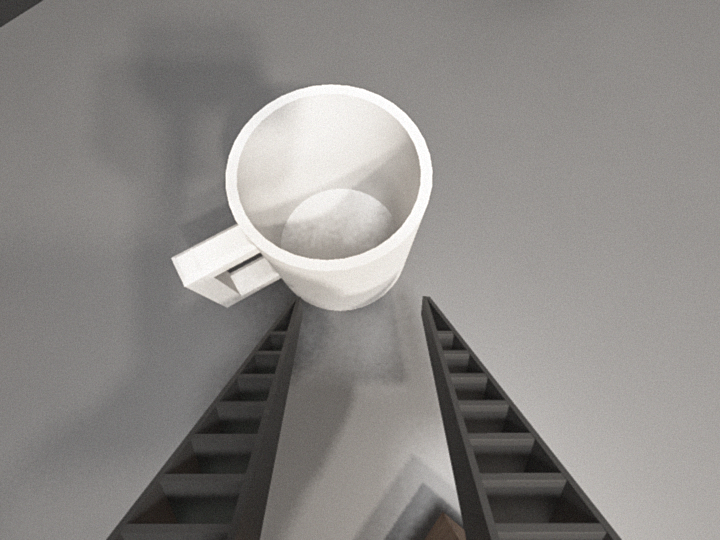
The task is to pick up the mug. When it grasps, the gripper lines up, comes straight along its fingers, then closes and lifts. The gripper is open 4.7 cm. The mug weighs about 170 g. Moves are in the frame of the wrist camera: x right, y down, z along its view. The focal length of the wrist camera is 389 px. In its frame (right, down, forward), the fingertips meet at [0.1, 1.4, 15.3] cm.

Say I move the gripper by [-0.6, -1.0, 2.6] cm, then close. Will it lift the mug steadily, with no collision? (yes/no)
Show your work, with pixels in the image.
Open fingertips: [296, 279] and [398, 278]
Their height above the table: 2.3 cm
Way in: a finger hits the mug at [292, 283].
Answer: no
